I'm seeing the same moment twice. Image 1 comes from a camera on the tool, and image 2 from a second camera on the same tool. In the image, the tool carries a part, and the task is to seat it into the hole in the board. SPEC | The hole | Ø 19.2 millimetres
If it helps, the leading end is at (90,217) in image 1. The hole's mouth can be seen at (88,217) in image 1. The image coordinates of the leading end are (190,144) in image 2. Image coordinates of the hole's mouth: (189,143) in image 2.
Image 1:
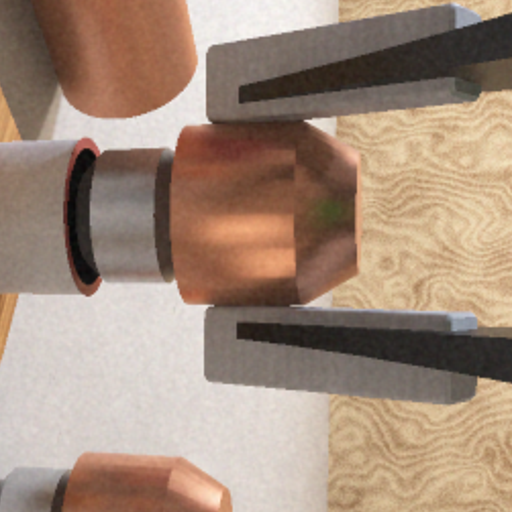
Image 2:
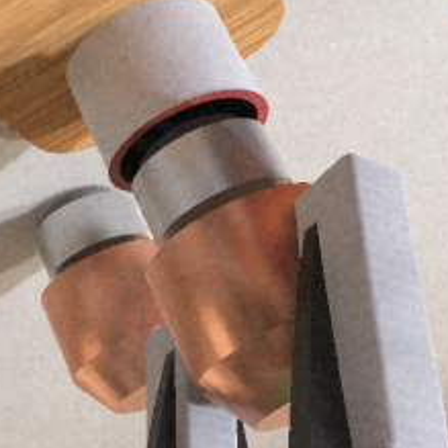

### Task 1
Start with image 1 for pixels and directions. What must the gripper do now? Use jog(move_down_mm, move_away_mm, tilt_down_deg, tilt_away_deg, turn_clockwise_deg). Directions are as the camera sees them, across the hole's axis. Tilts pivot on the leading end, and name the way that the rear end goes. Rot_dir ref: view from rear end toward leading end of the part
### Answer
jog(0.0, -0.2, 0, 0, 0)
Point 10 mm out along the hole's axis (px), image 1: (158,215)
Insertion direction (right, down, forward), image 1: [-0.95, -0.01, 0.31]
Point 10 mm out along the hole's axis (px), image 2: (221,209)
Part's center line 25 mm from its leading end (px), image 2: (275,316)
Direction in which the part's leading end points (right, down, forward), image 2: [-0.39, -0.85, 0.35]
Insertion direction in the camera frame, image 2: [-0.39, -0.85, 0.35]
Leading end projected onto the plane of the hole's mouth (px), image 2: (190,143)
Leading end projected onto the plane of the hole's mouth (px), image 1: (88,217)
